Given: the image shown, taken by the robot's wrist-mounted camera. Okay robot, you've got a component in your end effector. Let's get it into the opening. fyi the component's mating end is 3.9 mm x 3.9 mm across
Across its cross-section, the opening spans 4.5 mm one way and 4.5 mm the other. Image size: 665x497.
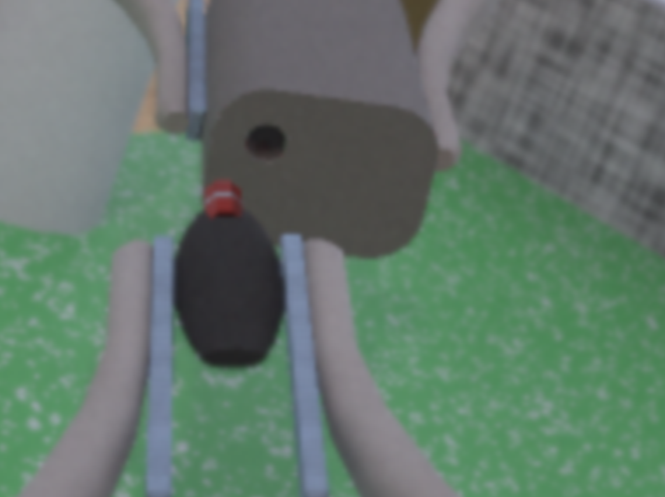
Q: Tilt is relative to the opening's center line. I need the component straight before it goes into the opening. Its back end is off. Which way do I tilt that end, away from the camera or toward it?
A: Away from the camera.

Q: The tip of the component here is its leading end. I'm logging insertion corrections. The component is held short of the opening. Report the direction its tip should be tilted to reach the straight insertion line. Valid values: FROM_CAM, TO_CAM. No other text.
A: TO_CAM

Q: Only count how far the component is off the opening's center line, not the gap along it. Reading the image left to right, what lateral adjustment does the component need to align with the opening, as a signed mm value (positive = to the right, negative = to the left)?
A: +5.1 mm

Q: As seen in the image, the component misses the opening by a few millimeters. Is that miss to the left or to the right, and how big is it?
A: To the left, 5.1 mm

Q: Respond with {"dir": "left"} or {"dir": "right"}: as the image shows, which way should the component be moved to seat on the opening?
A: {"dir": "right"}

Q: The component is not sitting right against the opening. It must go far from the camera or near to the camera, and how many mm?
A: Far from the camera, by 3.7 mm.
